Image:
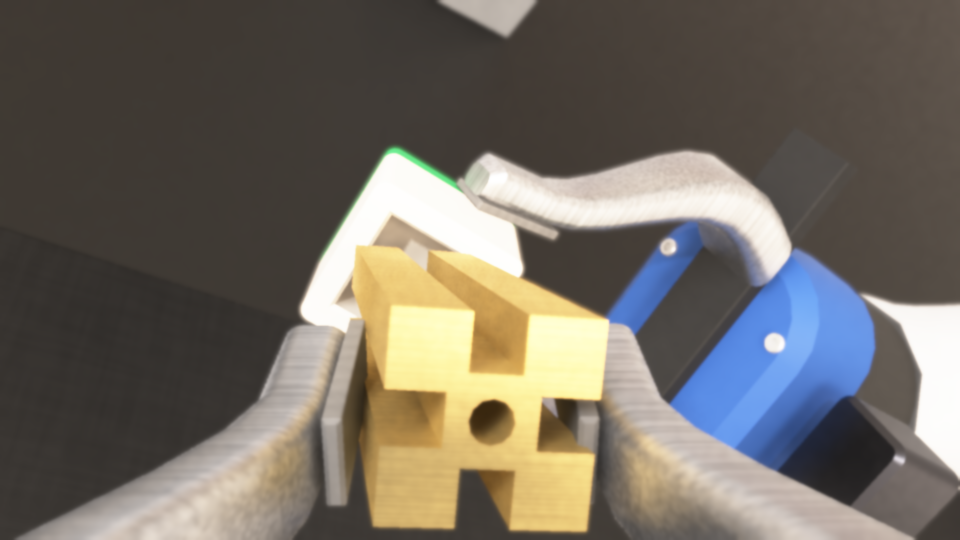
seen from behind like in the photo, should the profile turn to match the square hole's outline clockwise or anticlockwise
clockwise
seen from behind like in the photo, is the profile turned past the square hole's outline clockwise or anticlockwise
anticlockwise
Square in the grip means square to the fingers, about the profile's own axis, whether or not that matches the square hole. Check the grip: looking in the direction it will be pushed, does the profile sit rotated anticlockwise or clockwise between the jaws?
It sits rotated clockwise between the jaws.
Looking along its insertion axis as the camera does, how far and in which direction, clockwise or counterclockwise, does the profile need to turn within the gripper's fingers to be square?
It needs to turn 5° counterclockwise in the fingers.
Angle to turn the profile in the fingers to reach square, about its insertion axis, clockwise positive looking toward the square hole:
-5°
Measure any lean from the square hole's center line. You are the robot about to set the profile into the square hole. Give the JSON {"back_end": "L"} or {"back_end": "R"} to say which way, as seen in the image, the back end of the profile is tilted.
{"back_end": "R"}
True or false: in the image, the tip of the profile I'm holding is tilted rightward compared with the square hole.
False
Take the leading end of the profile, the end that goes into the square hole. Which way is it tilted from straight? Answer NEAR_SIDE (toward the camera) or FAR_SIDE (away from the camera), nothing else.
FAR_SIDE
